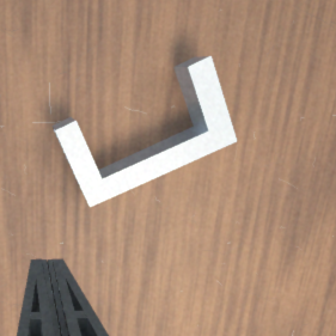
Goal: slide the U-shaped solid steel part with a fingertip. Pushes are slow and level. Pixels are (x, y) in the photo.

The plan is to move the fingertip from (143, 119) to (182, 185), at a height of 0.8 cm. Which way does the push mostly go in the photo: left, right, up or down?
down

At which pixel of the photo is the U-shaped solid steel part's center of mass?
(145, 144)

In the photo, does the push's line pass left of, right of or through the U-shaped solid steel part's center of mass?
Right of it

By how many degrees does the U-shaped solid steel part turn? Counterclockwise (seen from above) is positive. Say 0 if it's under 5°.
-22
